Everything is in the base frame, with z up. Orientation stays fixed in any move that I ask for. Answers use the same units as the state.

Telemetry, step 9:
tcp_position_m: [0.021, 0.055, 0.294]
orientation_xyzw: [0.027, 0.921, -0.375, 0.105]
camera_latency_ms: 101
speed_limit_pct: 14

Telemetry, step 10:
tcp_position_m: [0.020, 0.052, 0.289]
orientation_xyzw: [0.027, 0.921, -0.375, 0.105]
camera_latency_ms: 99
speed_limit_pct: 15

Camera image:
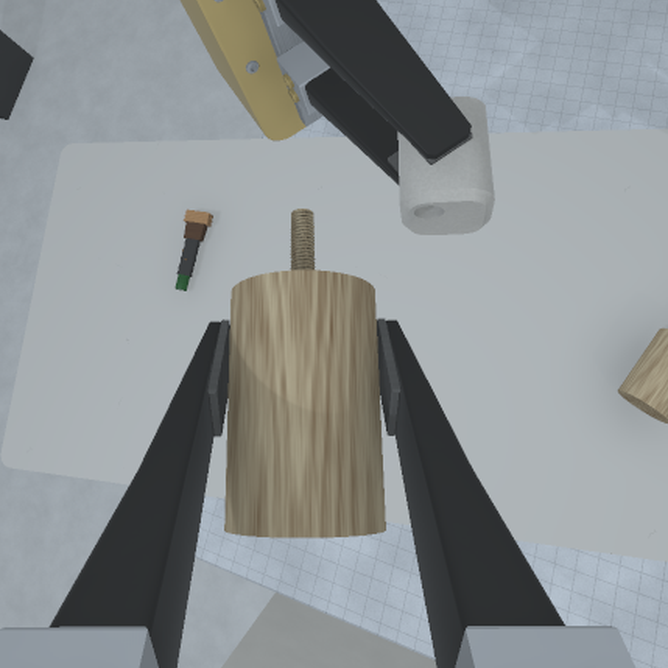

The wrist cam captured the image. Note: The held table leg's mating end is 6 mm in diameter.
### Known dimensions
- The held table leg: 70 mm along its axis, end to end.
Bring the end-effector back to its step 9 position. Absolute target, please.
[0.021, 0.055, 0.294]
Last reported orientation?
[0.027, 0.921, -0.375, 0.105]
